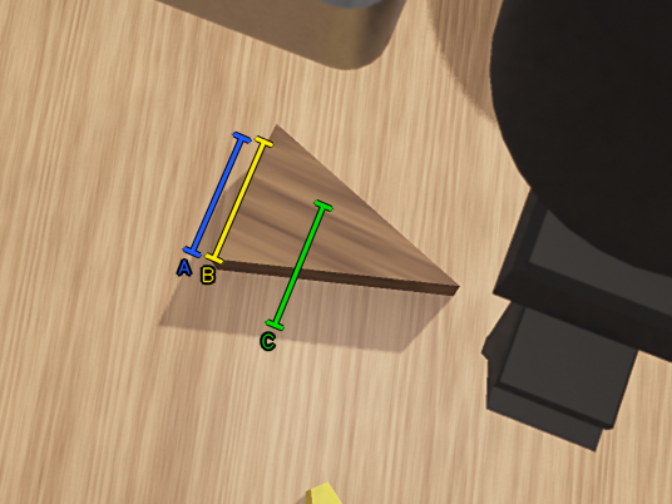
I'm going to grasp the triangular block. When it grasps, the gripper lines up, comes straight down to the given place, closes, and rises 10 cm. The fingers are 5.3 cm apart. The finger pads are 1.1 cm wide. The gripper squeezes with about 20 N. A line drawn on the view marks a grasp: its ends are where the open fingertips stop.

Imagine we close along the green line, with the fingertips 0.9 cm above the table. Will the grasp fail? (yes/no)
yes
